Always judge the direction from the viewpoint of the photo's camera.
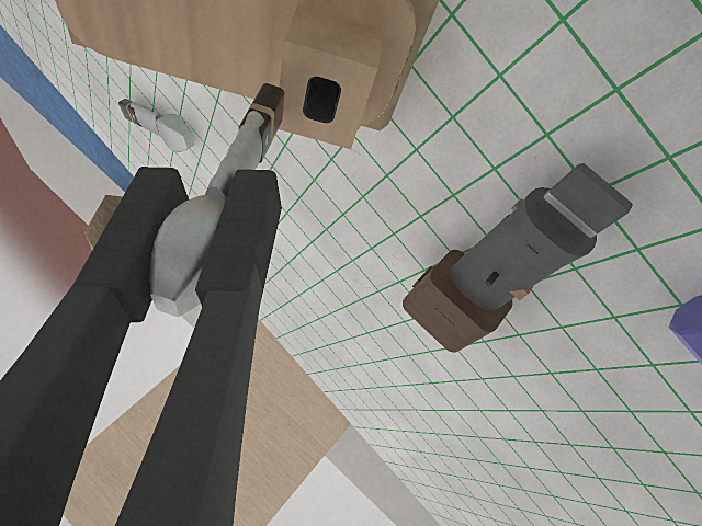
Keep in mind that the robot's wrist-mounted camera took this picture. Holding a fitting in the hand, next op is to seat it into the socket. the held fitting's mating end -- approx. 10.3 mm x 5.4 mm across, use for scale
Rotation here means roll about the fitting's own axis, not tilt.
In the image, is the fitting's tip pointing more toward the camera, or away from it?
away
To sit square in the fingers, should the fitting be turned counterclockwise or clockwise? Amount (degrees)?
counterclockwise, 11.8 degrees
